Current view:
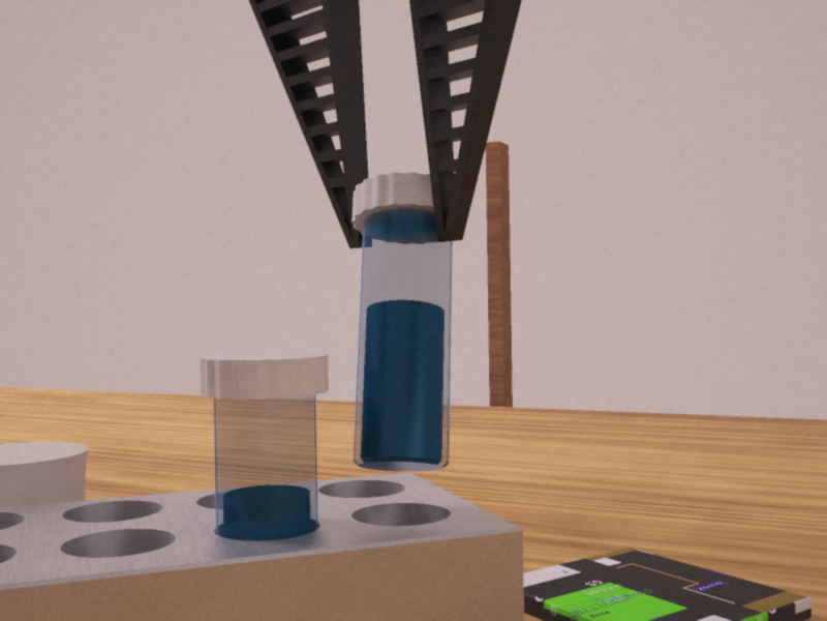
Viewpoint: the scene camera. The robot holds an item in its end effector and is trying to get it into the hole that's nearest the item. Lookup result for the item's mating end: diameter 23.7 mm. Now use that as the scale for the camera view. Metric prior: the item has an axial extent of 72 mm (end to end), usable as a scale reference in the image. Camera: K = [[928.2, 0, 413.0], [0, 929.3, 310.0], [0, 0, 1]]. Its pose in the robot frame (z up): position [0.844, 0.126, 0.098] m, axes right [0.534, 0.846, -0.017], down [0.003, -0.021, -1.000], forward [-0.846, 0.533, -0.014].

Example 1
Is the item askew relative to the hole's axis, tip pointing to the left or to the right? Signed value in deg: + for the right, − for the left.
-2.7
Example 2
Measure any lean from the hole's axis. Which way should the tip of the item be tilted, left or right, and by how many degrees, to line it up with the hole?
Right, 2.7 degrees
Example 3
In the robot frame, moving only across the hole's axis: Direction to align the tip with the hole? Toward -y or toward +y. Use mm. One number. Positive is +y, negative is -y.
0
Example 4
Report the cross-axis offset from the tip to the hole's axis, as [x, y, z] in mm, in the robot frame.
[0.0, -0.1, 0.0]
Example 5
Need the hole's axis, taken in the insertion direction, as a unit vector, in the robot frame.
[0.00, 0.00, -1.00]
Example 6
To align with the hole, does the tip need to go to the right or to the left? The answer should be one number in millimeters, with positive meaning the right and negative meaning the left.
0
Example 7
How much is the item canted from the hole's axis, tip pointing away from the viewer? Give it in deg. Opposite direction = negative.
-16.7
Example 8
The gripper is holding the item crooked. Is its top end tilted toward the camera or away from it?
away
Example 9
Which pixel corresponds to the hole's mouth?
[401, 513]
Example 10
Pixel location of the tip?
[400, 466]
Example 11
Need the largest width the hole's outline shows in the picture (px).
99 px
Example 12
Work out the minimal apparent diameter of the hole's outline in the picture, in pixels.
23 px
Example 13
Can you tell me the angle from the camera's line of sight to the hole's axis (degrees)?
76.9°
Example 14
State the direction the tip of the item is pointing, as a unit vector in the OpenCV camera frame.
[-0.03, 0.96, -0.27]
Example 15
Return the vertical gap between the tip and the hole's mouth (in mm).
12 mm
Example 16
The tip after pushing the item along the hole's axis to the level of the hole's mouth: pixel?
[401, 513]
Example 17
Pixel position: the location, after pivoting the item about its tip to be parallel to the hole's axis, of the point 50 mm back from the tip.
[397, 262]
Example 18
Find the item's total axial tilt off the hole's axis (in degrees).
16.9°
